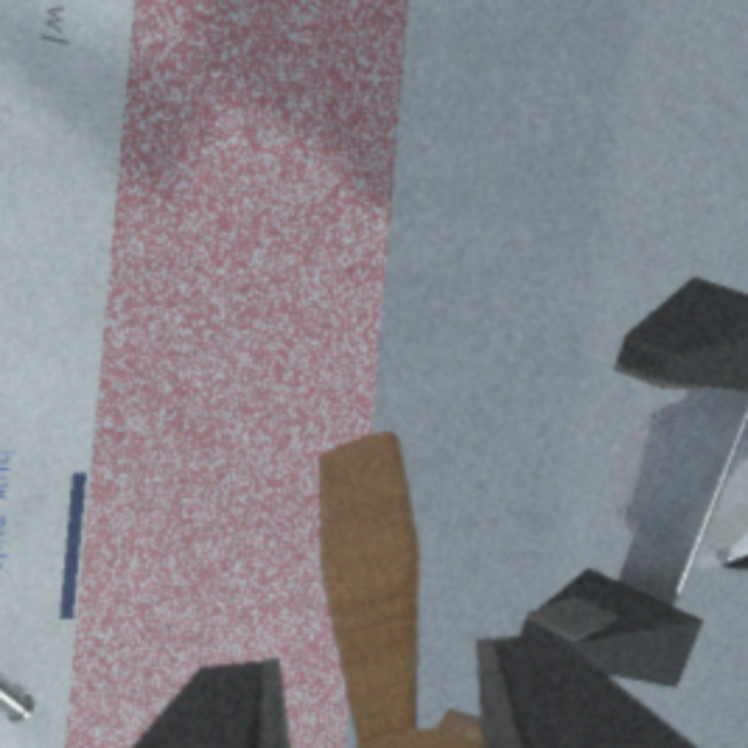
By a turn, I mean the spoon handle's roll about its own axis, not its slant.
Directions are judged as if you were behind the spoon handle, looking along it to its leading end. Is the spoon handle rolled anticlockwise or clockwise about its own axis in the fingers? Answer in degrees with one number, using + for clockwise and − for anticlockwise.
-14
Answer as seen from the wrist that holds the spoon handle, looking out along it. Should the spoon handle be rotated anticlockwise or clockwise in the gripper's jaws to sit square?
clockwise
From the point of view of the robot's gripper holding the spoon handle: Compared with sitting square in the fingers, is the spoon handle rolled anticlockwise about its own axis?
yes
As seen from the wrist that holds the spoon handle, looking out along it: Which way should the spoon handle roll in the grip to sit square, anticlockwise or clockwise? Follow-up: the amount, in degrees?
14° clockwise
